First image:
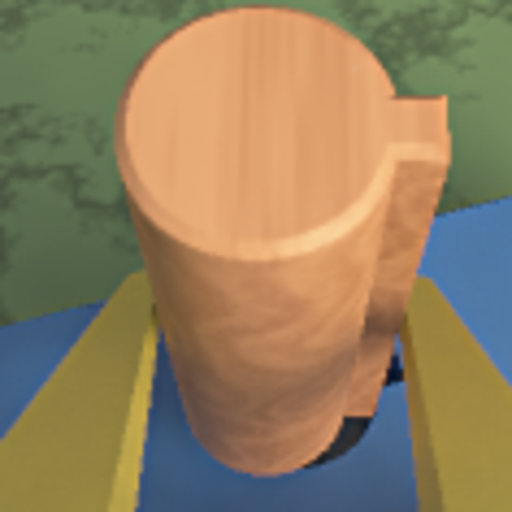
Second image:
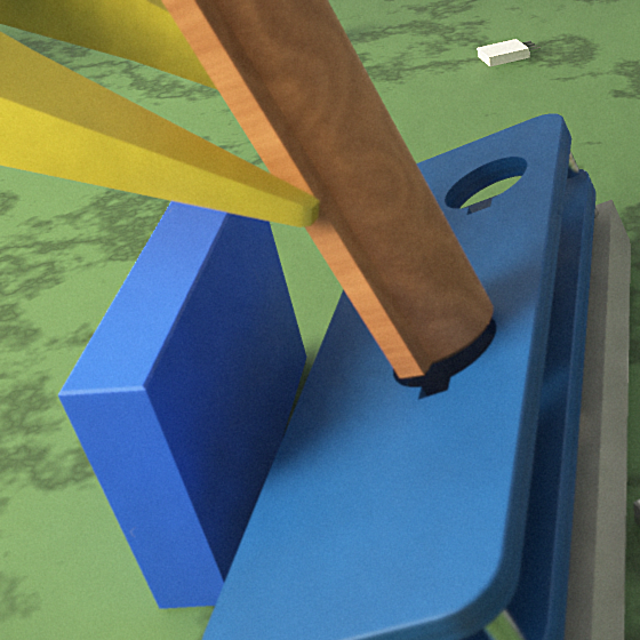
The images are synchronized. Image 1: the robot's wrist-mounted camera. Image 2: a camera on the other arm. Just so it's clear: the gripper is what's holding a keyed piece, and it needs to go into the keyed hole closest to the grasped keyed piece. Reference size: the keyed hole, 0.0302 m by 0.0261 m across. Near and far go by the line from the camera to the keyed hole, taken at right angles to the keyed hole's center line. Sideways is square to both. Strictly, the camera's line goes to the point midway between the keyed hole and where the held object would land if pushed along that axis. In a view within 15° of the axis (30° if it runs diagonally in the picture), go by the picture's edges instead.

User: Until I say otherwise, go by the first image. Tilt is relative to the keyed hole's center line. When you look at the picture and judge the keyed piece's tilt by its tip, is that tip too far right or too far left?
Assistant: The tip is too far right.
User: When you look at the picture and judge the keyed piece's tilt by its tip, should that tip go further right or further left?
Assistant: The tip should go further left.
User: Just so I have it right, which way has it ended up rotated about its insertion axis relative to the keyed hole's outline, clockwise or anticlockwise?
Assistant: Clockwise
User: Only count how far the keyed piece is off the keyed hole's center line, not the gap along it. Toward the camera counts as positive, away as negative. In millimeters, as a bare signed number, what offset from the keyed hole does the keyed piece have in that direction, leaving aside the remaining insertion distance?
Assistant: 2.4
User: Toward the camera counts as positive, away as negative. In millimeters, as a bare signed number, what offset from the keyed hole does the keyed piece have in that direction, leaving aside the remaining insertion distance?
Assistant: 2.4
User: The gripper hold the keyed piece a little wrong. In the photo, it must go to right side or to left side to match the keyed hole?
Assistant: Right side
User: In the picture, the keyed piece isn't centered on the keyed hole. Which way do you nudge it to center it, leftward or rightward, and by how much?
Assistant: Rightward, 4.8 mm
